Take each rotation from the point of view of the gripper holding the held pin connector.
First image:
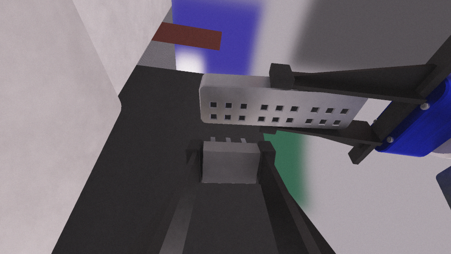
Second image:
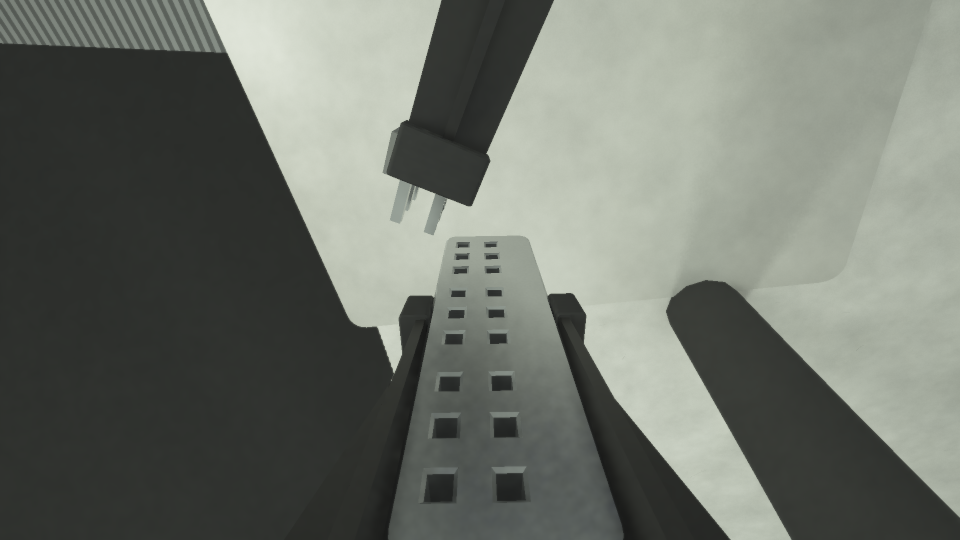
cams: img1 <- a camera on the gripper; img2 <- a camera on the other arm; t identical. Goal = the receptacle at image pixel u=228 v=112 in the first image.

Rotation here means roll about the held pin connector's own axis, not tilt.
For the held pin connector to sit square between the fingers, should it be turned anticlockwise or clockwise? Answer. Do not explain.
anticlockwise
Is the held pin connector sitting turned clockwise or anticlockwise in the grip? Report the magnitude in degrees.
clockwise, 4 deg
